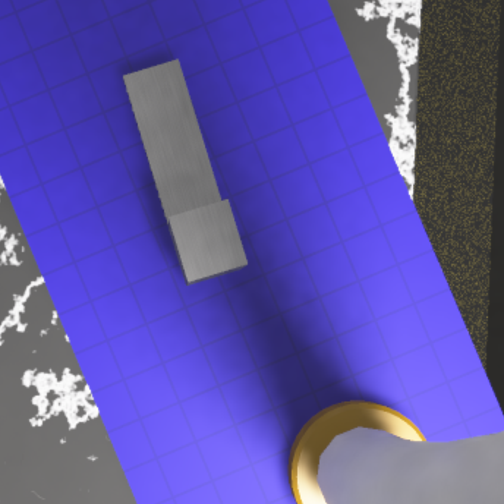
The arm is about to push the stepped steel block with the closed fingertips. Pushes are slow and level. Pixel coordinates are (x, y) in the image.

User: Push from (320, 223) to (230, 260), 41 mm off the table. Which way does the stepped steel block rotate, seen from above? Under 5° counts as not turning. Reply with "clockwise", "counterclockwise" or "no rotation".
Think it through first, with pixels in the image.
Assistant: In the image, it goes mostly left.
The center of mass is at (192, 203). Projected to the push's height, it's at (193, 198).
The push's line passes below the center of mass.
Pushing left, below the center of mass, turns it clockwise.
Answer: clockwise
